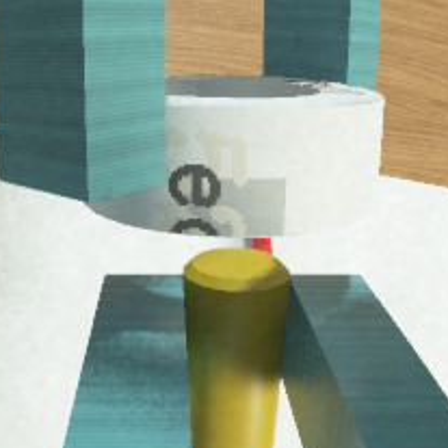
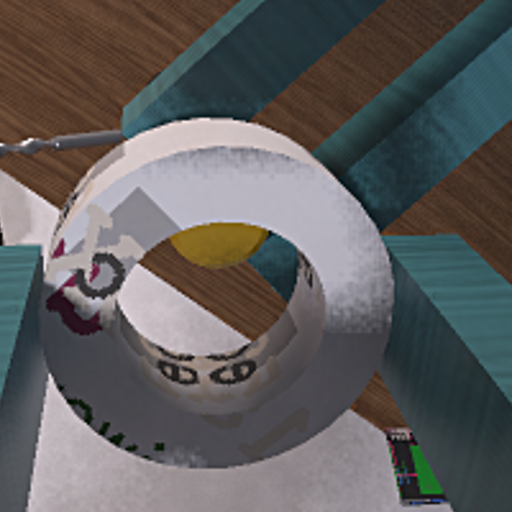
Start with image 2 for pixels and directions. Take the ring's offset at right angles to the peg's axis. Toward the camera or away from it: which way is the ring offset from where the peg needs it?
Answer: Away
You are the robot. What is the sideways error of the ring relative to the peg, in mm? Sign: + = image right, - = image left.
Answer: -5 mm
